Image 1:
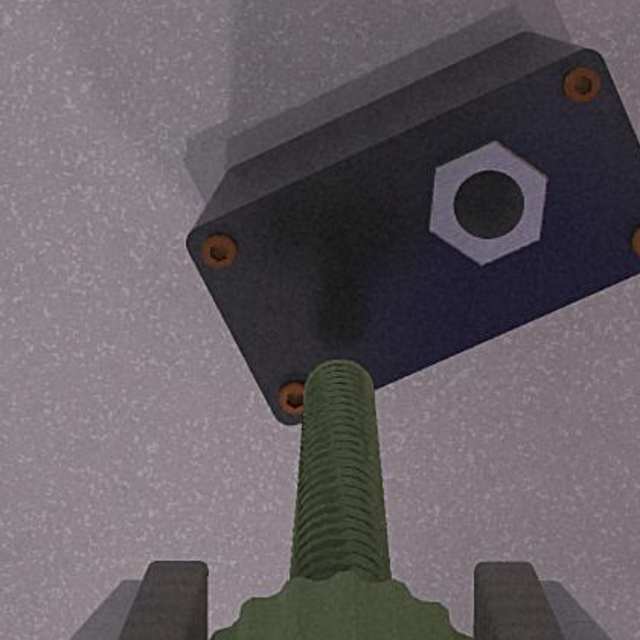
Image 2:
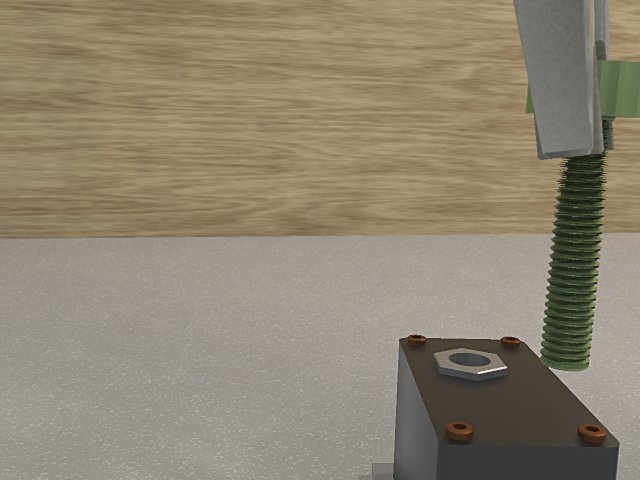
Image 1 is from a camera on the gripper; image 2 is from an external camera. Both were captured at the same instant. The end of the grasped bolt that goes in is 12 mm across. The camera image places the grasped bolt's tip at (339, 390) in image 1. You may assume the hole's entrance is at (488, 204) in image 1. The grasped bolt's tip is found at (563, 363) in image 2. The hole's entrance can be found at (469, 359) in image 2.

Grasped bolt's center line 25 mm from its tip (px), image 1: (339, 481)
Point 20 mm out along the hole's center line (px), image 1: (511, 240)
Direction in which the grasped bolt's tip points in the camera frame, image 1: [-0.01, -0.18, 0.98]
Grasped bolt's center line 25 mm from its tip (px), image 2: (574, 264)
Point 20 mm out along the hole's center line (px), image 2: (473, 294)
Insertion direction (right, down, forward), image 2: [-0.02, 0.99, 0.17]
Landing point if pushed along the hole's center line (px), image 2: (560, 408)
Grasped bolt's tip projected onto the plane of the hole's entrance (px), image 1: (339, 359)
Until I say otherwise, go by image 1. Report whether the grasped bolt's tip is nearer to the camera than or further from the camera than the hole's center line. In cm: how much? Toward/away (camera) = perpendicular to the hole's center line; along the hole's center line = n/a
Further, 2.23 cm
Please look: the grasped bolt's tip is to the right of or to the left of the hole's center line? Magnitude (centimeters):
Left, 3.19 cm
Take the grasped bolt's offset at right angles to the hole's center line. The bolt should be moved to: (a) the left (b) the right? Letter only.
b
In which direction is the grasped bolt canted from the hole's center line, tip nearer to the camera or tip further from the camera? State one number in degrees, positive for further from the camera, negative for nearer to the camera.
-1
